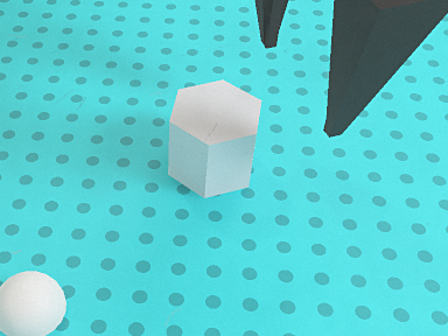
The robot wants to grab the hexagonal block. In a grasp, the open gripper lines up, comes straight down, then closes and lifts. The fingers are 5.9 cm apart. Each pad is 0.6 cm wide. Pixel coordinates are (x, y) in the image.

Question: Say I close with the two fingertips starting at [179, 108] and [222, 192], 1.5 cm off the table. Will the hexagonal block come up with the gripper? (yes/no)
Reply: yes
